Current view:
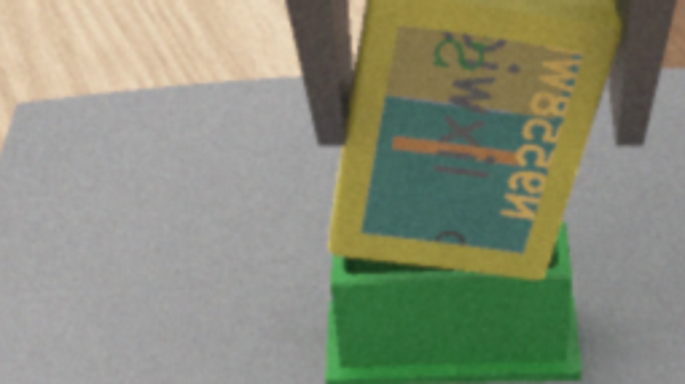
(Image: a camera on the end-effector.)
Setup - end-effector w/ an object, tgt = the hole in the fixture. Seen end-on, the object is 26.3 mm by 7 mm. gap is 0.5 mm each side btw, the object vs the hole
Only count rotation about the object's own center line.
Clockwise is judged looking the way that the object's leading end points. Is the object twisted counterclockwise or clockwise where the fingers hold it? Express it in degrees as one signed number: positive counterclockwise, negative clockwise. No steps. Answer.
1
